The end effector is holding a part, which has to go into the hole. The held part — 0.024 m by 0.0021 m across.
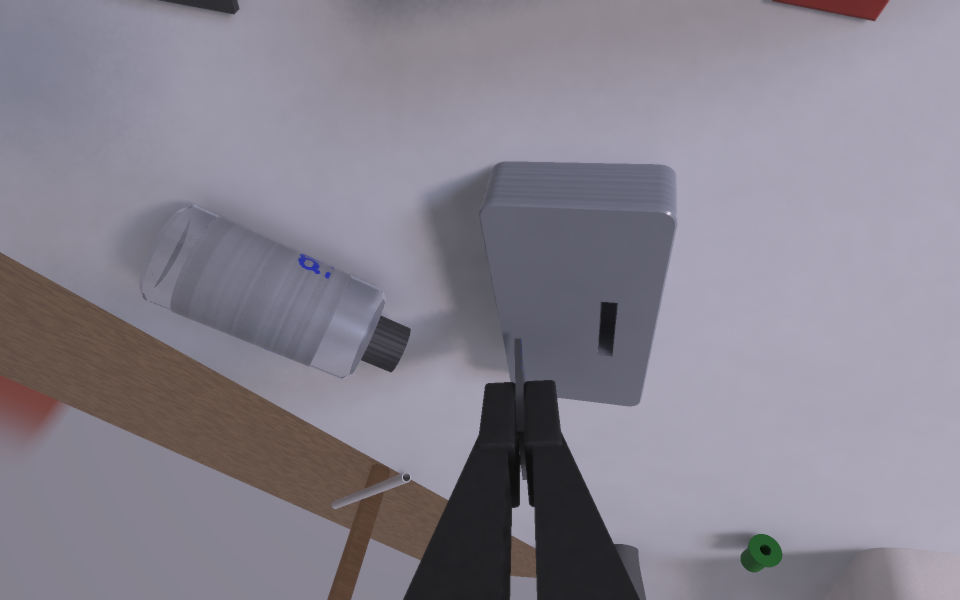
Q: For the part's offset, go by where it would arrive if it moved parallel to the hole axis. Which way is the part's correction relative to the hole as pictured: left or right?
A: Right

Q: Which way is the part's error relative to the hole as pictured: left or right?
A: Left

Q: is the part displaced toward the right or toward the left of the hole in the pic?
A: toward the left

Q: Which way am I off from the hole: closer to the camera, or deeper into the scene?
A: Deeper into the scene.

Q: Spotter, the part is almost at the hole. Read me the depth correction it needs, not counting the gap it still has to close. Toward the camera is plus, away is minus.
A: +17.4 mm

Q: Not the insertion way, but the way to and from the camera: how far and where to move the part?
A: 17.4 mm closer to the camera

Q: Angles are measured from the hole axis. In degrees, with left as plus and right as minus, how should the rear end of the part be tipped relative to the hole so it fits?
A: +10°

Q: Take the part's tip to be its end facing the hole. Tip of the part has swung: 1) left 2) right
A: 1

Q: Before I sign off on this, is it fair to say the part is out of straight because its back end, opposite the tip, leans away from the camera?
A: No
